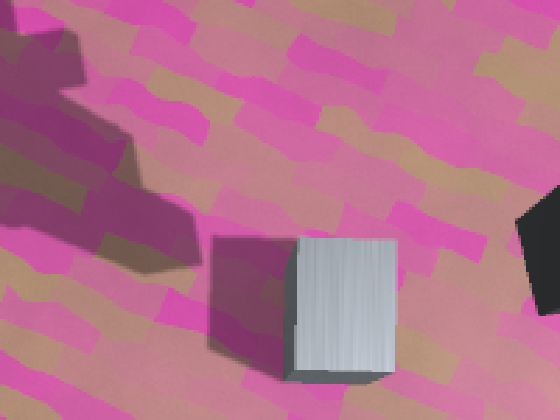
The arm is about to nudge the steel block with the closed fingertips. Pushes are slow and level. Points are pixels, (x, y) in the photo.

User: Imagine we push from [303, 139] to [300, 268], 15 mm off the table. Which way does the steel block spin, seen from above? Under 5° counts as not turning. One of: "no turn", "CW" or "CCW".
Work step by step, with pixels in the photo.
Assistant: In the photo, it goes mostly down.
The center of mass is at [334, 316].
The push's line passes left of the center of mass.
Pushing down, left of the center of mass, turns it counterclockwise.
Answer: CCW
